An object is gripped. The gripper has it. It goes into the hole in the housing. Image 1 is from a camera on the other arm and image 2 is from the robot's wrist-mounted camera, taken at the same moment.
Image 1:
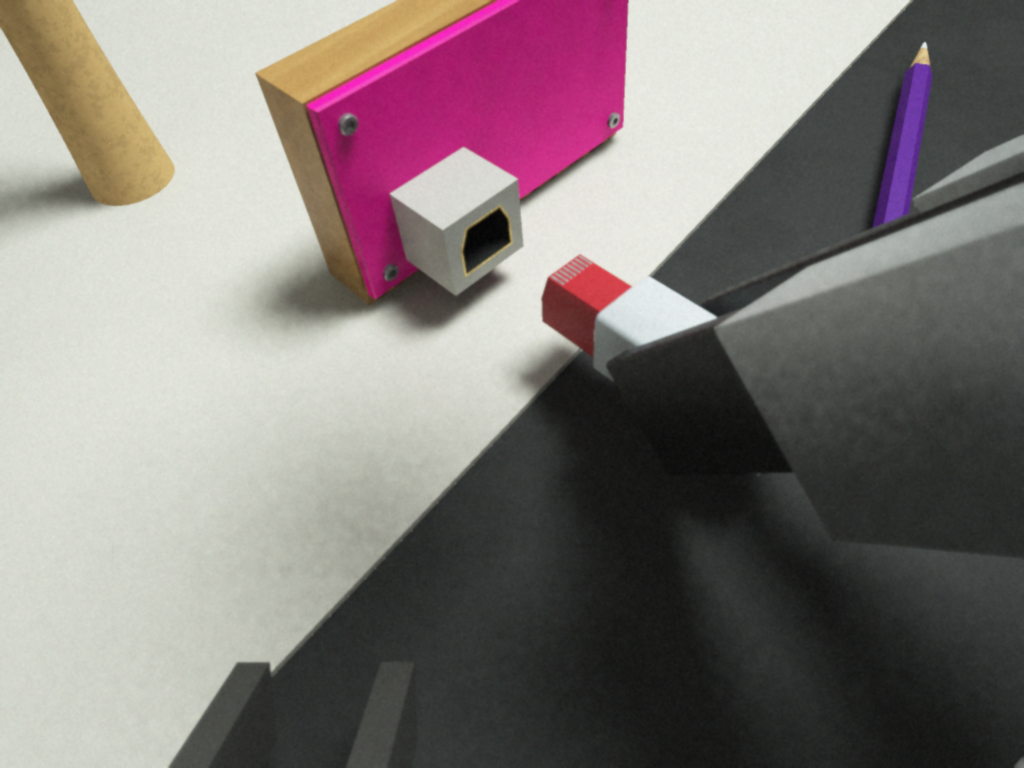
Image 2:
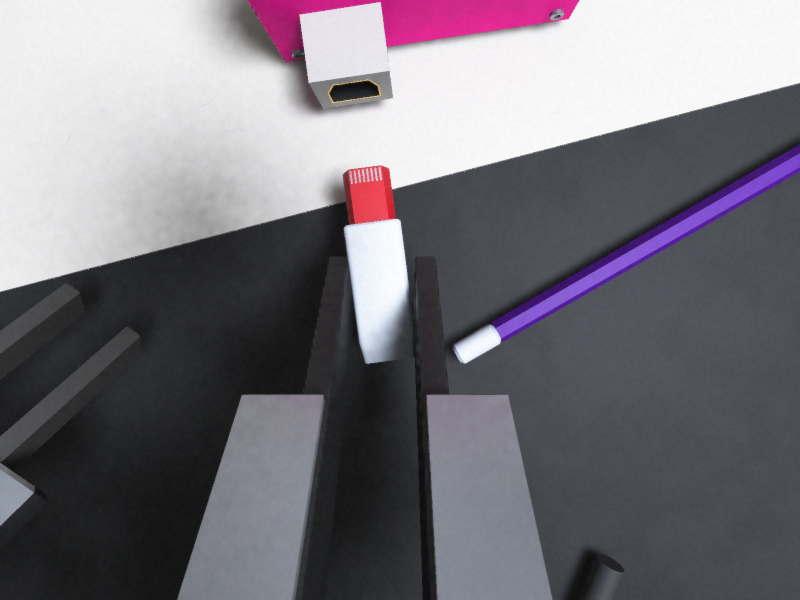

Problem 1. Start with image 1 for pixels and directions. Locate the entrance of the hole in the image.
(486, 238)
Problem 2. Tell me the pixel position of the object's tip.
(563, 285)
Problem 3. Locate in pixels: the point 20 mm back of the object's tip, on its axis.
(638, 334)
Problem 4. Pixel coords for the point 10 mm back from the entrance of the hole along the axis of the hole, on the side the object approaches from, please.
(517, 259)
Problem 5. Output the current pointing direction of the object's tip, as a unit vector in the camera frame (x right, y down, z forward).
[-0.69, -0.54, 0.48]
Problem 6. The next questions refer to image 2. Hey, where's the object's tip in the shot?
(366, 171)
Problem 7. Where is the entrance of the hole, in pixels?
(353, 91)
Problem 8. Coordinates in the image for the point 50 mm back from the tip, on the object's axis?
(389, 346)
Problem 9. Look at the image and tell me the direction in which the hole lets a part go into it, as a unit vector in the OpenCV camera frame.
[-0.13, -0.99, -0.04]
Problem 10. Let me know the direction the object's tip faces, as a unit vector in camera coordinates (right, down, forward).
[-0.13, -0.99, -0.04]
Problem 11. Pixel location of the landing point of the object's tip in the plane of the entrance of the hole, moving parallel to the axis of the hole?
(355, 89)
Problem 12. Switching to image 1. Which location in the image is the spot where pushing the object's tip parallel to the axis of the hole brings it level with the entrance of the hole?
(487, 235)
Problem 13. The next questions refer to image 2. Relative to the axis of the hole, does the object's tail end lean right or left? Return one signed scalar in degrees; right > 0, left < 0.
0
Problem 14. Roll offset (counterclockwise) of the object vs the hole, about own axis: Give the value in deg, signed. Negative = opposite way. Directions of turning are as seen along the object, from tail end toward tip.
-2
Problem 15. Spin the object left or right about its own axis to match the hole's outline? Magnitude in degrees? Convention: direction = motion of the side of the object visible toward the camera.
left, 2 degrees
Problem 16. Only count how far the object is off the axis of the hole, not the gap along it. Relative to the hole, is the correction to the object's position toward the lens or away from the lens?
Away from the lens
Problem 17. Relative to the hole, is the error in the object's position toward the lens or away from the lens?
Toward the lens
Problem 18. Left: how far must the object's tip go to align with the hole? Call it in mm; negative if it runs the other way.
0.5
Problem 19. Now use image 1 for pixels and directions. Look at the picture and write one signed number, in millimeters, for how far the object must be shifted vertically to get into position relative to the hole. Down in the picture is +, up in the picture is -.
+0.8 mm
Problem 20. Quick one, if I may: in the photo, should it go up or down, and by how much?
Down, 0.8 mm
